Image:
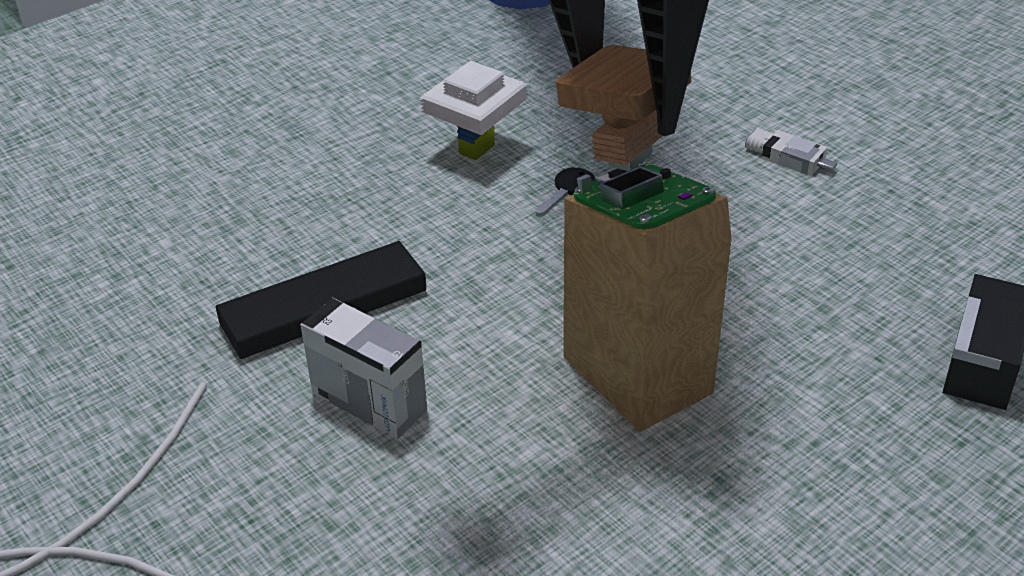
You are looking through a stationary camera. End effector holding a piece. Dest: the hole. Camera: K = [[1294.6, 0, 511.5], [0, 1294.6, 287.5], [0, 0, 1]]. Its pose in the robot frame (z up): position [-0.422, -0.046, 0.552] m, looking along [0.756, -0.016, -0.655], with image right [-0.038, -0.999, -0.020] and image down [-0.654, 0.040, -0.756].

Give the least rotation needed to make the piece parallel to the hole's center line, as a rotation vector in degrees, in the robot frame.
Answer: [-3, 4, 0]
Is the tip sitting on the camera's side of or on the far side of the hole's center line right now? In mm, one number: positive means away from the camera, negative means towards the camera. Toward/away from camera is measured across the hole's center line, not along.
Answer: -1.7
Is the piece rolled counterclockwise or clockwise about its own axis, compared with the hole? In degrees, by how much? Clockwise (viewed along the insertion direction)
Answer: 20.8 deg counterclockwise
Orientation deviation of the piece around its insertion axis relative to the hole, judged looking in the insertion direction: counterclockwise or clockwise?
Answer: counterclockwise
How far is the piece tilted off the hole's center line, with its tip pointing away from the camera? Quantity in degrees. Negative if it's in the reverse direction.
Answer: +4.3
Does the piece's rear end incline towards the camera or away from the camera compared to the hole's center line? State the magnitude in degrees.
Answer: 4.3 deg towards
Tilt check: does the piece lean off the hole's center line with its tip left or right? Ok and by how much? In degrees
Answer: 2.8 deg left
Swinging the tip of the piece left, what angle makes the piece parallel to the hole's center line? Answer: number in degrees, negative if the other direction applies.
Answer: -2.8
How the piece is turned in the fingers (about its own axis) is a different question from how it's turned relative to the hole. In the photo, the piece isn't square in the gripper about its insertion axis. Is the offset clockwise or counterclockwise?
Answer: Counterclockwise
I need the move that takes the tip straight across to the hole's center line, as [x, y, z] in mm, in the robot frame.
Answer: [1.7, 1.5, -0.6]
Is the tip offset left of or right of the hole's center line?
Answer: Right
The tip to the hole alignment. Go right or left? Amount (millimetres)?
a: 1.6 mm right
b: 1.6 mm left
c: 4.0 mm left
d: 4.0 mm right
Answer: b
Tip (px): [630, 160]
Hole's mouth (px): [630, 179]
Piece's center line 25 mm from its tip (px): [627, 117]
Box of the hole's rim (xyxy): [602, 167, 658, 191]
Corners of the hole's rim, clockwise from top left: [602, 183], [639, 167], [658, 175], [620, 191]
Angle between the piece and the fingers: 7.2 deg
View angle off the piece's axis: 63.3 deg
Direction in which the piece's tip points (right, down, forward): [0.12, 0.84, 0.52]
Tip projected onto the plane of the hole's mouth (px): [633, 180]
